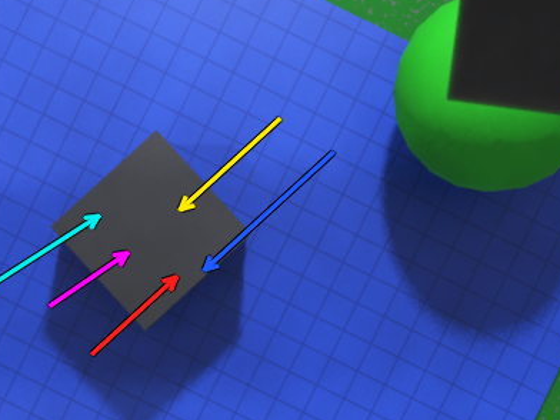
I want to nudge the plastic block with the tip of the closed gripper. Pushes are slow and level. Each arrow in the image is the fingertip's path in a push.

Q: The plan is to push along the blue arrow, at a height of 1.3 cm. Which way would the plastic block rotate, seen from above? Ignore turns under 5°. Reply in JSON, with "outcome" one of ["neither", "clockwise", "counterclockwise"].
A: {"outcome": "clockwise"}
